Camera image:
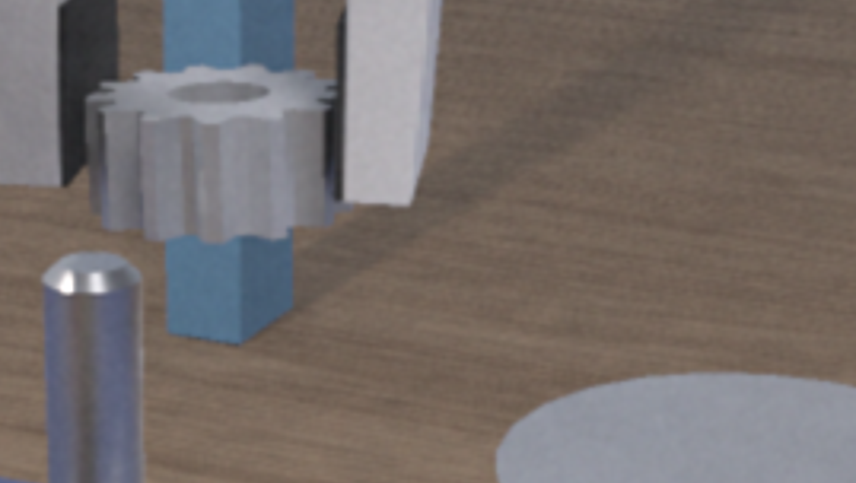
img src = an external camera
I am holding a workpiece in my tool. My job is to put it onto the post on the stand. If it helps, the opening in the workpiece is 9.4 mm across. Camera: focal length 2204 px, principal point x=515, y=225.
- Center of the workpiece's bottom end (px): x=222, y=206
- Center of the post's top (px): x=91, y=262
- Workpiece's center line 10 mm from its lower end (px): x=219, y=103
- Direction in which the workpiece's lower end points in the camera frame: [0.00, 0.96, 0.28]
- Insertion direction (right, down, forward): [-0.04, 0.95, 0.30]

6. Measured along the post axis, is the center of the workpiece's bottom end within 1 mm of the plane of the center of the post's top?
No
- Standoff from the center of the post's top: 5.2 mm
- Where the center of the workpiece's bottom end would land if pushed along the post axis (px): x=222, y=259

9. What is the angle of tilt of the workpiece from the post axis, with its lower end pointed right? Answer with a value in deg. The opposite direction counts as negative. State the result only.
2

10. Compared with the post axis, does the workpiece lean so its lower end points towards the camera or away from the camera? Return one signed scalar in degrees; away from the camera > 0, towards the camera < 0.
-1
